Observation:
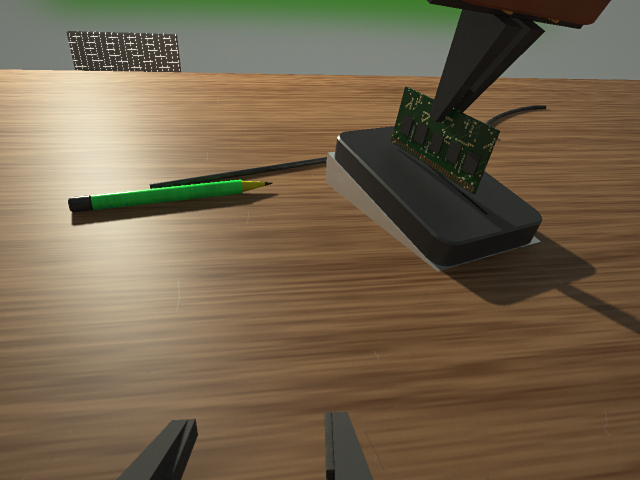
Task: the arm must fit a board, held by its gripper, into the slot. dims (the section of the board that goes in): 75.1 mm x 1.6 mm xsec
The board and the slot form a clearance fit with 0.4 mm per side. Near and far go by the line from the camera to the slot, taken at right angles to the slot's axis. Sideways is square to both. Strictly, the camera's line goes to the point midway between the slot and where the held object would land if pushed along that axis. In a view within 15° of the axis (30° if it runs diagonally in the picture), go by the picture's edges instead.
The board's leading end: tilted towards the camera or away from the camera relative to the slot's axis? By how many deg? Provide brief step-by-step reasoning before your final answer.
If it were straight, the board would be seen about 63° from end-on
It's seen about 71° from end-on
Its tail end leans 71 - 63 = 8° away from the camera, so its leading end points towards the camera
So: Towards, 8°

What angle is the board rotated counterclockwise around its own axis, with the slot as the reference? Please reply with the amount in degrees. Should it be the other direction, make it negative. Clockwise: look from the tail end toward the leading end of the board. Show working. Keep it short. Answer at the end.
Across its leading end, its midline runs from (392,142) to (472,193)
Matched to the slot, that would run from (395,142) to (469,193)
So it's rolled about 3° counterclockwise
So: 3

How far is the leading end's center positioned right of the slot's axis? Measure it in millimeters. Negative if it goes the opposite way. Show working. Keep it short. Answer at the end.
Leading end at (428,165), slot at (444,178)
Gap along the axis ≈ 5.0 mm
Pushed straight in, it lands at (426,172)
Its miss has a component of 18.8 px left
Scale that way ≈ 1.68 px/mm
Offset = 18.8 / 1.68 = 11.2 mm
So: -11.2
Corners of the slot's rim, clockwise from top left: (408,149), (411,148), (487,213), (484,213)
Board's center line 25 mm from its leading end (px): (441,125)
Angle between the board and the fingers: 18°
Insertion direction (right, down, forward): [-0.12, 0.76, 0.63]
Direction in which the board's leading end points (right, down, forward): [-0.17, 0.83, 0.53]
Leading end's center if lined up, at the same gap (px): (446,171)
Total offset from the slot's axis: 11.2 mm
